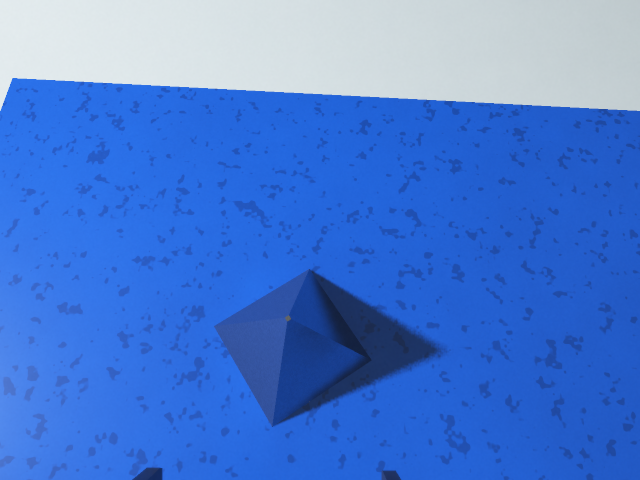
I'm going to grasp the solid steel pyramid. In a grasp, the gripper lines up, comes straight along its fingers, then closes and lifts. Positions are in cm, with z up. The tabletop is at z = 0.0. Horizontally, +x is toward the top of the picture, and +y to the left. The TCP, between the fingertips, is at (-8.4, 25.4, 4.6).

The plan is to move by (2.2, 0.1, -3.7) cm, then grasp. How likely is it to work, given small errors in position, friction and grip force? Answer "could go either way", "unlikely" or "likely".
unlikely

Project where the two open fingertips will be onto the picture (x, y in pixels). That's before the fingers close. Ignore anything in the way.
(197, 401) and (362, 403)

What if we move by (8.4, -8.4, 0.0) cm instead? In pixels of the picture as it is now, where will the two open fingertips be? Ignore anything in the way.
(465, 181) and (637, 184)

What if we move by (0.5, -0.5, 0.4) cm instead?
(181, 450) and (403, 453)

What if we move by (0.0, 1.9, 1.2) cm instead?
(65, 475) and (304, 478)
